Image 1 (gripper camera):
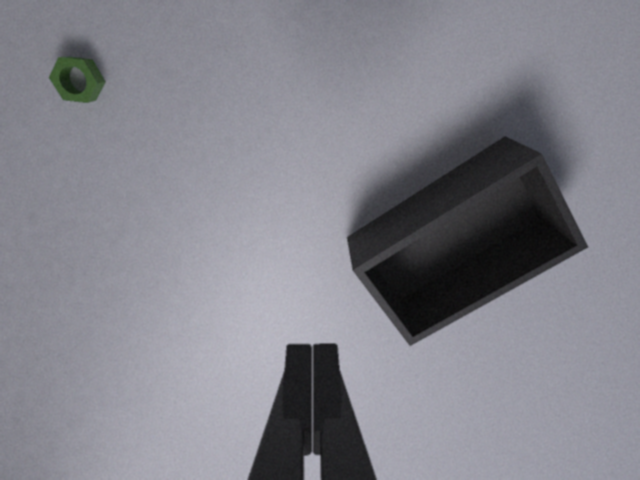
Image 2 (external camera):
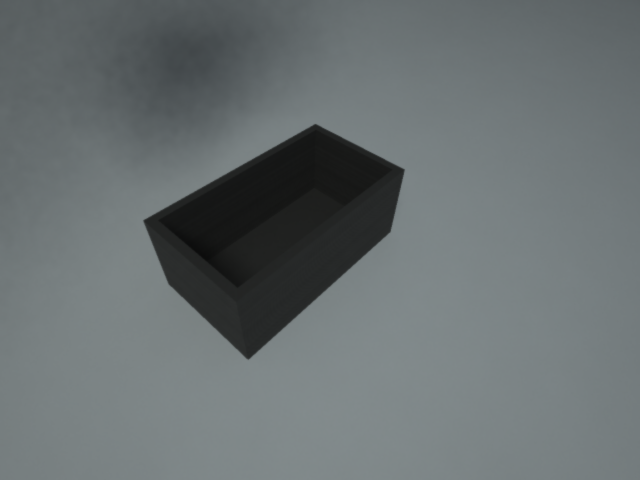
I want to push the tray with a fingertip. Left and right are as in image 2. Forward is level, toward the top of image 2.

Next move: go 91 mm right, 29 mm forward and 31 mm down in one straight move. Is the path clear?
Yes.
